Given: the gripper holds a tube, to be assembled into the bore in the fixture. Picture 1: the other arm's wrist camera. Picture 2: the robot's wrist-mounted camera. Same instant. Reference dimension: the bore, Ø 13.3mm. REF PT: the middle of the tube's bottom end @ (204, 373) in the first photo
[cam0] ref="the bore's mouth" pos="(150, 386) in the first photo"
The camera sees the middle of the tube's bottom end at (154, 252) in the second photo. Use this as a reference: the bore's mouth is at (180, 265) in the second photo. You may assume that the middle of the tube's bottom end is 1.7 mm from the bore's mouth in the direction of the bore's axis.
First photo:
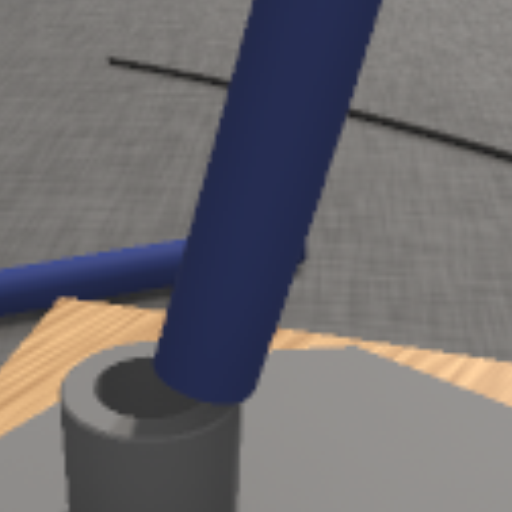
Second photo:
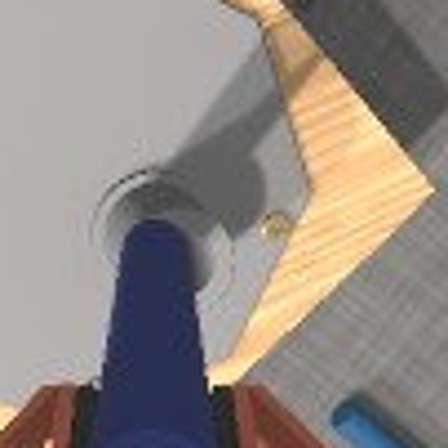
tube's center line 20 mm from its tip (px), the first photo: (252, 217)
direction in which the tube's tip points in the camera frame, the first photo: [-0.21, 0.83, 0.52]
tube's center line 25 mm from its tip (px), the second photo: (154, 279)
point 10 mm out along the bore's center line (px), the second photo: (194, 281)
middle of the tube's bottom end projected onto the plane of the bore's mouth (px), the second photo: (152, 249)
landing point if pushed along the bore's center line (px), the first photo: (204, 385)

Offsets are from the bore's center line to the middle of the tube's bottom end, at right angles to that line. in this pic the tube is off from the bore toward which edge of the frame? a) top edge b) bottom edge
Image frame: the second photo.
a

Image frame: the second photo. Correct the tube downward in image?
Yes

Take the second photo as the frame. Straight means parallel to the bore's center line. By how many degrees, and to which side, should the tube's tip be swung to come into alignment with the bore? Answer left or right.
13.1 degrees, left

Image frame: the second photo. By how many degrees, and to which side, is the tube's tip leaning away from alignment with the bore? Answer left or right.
13.1 degrees, right

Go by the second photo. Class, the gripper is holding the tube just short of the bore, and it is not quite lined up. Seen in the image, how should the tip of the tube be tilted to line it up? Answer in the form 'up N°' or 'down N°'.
up 7.0°

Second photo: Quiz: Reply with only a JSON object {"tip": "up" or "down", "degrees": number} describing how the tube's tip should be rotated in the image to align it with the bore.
{"tip": "up", "degrees": 7.0}

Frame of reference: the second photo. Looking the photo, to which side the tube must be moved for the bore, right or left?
Right

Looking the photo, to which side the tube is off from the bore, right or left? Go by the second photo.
Left
